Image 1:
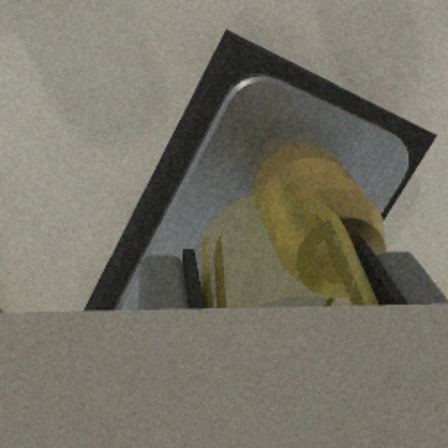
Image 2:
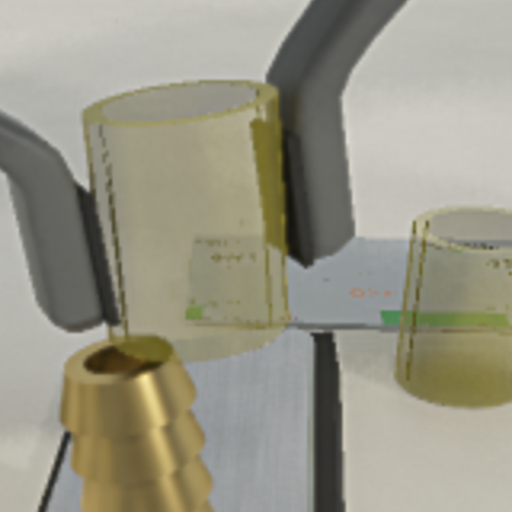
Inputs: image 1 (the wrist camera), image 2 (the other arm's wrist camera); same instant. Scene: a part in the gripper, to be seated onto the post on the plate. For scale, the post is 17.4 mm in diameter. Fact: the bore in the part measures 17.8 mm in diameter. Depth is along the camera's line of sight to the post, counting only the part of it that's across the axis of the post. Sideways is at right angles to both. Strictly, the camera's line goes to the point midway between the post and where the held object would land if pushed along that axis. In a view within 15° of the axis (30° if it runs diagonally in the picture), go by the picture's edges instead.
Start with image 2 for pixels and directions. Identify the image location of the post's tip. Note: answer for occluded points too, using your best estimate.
[118, 358]
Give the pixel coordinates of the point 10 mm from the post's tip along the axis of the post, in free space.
[102, 281]
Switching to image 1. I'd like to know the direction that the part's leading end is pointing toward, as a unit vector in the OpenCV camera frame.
[0.03, -0.34, 0.94]
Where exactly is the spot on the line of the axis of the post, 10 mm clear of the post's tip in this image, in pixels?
[362, 295]
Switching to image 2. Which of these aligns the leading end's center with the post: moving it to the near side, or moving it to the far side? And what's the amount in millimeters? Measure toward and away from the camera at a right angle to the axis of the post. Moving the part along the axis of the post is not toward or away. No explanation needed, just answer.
1.6 mm to the near side
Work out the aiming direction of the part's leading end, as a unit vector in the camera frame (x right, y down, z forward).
[0.13, 0.88, 0.46]
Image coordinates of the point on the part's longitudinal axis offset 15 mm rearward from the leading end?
[187, 206]
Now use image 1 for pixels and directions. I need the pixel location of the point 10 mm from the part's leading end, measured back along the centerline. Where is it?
[283, 295]
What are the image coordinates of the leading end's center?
[275, 257]
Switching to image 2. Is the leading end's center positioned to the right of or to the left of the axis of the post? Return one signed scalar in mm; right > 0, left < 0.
10.1
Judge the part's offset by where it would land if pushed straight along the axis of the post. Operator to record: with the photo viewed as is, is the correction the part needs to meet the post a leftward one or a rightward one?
Leftward
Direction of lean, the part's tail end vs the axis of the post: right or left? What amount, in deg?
5 degrees right
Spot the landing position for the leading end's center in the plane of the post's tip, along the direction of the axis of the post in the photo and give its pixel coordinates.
[199, 336]
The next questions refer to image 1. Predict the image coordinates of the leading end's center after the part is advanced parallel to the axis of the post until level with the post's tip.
[273, 253]
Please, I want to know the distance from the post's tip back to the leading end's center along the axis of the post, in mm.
1.1
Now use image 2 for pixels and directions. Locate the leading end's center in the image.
[197, 328]
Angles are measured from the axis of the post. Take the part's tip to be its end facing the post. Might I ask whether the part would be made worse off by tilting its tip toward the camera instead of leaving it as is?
Yes
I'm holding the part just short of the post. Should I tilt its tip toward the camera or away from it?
Away from the camera.
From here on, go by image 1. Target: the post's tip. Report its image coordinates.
[341, 258]
